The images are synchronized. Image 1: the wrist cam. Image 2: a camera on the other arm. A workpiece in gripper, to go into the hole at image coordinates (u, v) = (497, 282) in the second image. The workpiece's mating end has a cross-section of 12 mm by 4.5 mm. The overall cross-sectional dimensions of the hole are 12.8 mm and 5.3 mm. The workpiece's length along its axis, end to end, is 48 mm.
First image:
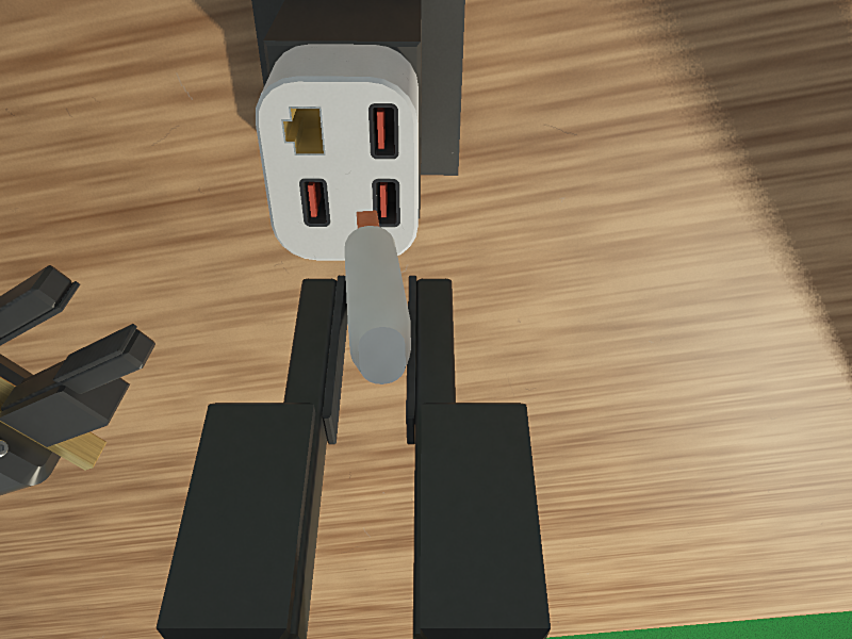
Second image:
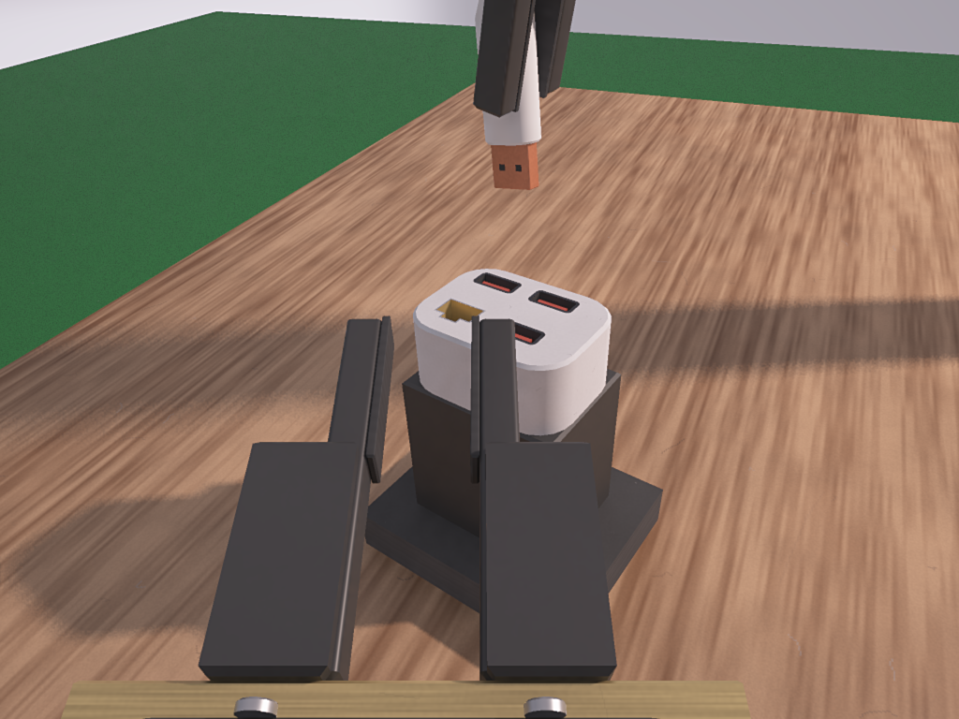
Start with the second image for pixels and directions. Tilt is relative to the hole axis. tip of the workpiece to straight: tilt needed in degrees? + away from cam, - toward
+11°
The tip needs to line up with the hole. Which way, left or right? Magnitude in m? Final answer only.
0.0060 m left
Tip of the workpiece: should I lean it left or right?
Left.
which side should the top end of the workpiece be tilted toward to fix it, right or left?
right
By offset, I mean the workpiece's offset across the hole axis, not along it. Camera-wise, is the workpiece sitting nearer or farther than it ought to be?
nearer
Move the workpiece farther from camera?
Yes
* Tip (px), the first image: (367, 236)
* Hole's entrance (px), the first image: (384, 132)
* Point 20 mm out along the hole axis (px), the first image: (379, 170)
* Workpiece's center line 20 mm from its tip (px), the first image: (372, 277)
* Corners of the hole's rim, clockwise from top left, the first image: (372, 107), (393, 107), (395, 155), (374, 155)
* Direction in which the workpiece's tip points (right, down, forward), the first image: [-0.12, -0.50, 0.86]
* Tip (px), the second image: (516, 187)
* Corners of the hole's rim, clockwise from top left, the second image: (475, 280), (485, 273), (519, 284), (509, 292)
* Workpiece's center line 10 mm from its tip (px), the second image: (513, 149)
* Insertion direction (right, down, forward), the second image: [0.04, 0.81, 0.59]
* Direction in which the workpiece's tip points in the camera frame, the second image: [0.09, 0.90, 0.43]
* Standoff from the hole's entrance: 0.0338 m
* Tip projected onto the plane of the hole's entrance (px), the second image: (516, 293)
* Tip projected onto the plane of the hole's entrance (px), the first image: (376, 164)
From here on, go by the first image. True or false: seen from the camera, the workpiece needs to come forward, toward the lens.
True
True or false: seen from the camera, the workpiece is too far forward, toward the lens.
False
